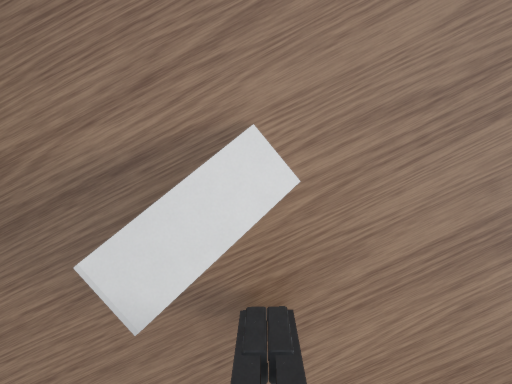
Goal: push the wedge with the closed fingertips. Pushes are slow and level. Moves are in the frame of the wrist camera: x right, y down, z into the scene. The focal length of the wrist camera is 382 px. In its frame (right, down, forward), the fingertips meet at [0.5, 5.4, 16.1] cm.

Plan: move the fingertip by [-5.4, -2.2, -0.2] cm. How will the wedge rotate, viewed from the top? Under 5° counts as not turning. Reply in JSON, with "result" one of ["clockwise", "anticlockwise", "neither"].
{"result": "clockwise"}

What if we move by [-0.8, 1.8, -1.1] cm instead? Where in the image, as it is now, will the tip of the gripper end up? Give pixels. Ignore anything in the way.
[247, 374]

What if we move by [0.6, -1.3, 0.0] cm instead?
[281, 288]

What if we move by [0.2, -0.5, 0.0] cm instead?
[271, 306]

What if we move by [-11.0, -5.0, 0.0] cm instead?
[6, 200]
